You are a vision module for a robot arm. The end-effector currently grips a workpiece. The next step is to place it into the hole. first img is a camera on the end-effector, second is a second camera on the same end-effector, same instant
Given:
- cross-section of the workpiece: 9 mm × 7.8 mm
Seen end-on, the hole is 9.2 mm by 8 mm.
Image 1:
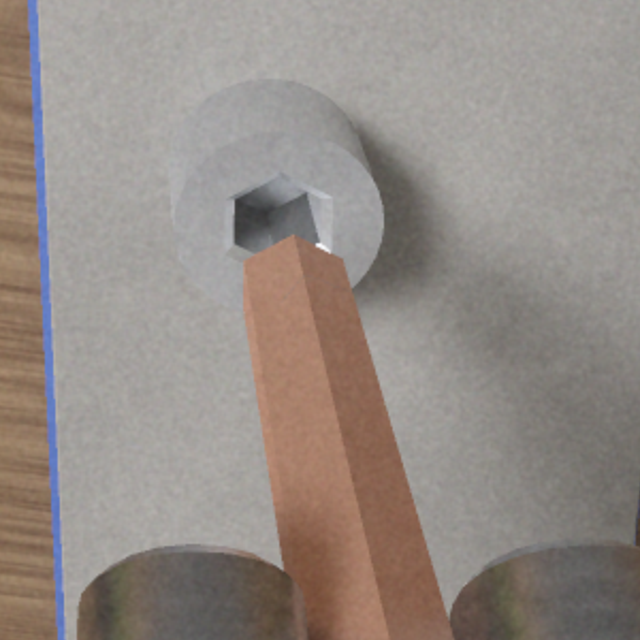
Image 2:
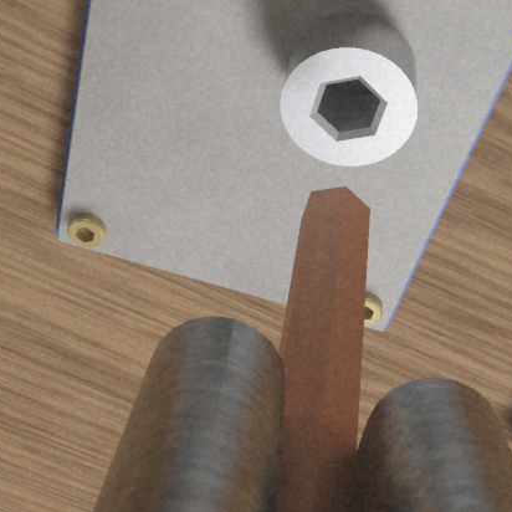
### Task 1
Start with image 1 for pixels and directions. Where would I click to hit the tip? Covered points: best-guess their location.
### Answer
(291, 280)
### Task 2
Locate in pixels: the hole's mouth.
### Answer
(278, 226)
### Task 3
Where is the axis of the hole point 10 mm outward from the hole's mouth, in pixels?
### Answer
(291, 284)
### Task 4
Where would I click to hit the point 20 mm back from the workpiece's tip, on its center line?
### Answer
(327, 442)
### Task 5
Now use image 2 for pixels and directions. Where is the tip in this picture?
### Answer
(335, 210)
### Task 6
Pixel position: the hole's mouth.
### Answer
(348, 109)
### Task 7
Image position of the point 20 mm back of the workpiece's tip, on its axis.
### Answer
(322, 324)
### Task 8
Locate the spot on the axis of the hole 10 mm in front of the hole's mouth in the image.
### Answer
(343, 148)
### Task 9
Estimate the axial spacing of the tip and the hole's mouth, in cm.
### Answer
1.72
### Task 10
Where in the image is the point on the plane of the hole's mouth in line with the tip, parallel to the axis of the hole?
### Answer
(344, 138)
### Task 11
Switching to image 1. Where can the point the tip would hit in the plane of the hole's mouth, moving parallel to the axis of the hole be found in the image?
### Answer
(269, 179)
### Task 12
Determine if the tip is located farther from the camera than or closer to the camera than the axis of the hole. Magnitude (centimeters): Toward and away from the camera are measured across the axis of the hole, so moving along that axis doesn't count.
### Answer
0.49 cm closer
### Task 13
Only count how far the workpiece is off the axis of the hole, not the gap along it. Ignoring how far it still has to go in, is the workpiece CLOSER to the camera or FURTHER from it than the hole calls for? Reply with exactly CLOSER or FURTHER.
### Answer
CLOSER
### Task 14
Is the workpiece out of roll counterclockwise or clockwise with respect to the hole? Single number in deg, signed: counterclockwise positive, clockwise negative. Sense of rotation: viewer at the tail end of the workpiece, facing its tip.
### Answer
0
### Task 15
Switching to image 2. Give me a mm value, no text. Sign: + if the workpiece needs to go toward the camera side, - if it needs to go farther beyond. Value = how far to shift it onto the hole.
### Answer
4.9
